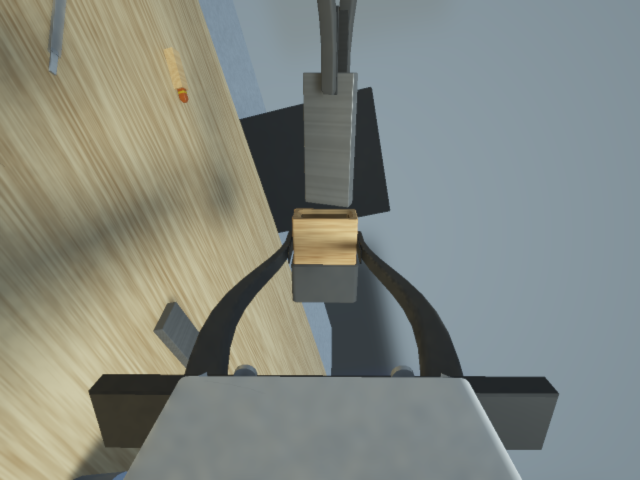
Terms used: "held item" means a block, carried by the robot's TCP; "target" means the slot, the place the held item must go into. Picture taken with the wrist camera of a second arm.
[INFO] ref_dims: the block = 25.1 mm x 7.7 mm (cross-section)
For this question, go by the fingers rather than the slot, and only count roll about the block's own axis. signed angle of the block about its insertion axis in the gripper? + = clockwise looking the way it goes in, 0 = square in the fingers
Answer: -11°

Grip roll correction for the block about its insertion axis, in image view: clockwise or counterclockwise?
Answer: clockwise

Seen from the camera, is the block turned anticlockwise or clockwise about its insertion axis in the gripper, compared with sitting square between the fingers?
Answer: Anticlockwise

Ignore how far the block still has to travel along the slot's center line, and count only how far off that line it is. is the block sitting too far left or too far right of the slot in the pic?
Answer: too far right

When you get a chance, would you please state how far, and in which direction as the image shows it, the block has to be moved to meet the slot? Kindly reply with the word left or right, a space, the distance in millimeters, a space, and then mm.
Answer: left 2 mm

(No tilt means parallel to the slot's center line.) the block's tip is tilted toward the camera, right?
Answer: no

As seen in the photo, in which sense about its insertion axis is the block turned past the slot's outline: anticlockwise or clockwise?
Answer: clockwise

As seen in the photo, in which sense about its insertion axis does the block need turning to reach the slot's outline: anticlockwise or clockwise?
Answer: anticlockwise

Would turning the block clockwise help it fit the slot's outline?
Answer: No.
